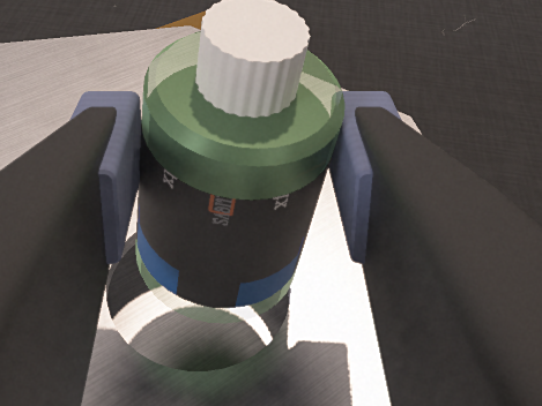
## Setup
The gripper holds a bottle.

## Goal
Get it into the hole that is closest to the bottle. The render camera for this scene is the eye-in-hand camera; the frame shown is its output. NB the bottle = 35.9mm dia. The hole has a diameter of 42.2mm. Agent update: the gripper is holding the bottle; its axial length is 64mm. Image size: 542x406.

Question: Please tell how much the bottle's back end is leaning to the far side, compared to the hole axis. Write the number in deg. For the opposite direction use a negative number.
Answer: -1
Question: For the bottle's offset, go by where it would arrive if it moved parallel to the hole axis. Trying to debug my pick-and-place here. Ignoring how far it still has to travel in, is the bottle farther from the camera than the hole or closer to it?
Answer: Farther
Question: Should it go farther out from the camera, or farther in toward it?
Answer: Farther in toward the camera, 2.0 mm.
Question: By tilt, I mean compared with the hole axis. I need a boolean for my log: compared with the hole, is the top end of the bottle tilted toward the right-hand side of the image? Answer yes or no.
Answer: yes
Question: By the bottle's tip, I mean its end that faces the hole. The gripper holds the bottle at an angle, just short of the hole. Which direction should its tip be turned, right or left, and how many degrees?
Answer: Right, 4 degrees
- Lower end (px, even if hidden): x=216, y=253
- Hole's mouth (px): x=199, y=282
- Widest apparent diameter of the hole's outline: 185 px
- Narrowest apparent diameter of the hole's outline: 160 px
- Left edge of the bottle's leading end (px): x=145, y=247
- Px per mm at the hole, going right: 4.4
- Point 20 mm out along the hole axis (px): x=201, y=227
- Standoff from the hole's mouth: 8.4 mm
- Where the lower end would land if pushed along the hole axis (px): x=215, y=275
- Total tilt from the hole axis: 4°
